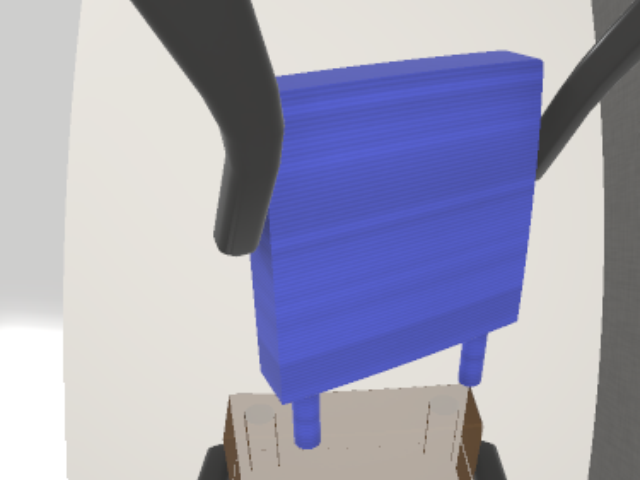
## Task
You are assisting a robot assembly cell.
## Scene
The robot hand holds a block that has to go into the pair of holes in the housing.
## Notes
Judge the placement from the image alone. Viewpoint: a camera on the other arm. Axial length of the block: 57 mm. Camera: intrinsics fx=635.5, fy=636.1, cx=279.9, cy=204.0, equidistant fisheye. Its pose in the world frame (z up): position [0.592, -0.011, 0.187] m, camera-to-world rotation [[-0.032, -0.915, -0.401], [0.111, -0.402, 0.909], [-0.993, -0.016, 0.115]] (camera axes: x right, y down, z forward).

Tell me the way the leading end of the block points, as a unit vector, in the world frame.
[-1.00, 0.00, -0.02]
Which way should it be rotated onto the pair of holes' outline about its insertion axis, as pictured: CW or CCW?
CW
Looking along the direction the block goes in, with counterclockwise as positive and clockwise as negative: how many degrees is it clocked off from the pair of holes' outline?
24.0°
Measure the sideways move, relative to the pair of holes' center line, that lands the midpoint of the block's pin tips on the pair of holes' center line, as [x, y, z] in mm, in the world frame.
[-0.2, 1.1, 6.9]
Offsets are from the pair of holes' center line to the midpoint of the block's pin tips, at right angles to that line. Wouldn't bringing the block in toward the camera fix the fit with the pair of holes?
No
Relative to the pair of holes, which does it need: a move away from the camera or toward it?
away
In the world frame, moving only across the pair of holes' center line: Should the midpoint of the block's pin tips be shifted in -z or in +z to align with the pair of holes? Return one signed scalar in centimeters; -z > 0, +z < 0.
-0.69
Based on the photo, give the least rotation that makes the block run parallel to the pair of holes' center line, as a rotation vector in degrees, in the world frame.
[0, 0, 0]
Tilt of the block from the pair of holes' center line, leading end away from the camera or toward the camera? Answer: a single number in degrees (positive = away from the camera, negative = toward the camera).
-0.1
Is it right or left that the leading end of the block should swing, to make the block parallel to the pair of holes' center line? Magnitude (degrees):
0.0°
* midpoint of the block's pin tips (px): (393, 411)
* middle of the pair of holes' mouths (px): (352, 410)
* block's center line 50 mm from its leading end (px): (403, 120)
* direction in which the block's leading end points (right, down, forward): [0.06, 0.92, 0.40]
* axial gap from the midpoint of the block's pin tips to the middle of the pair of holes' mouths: 0.08 cm
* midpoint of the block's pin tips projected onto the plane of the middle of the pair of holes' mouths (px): (393, 415)
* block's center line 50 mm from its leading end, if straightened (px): (403, 120)
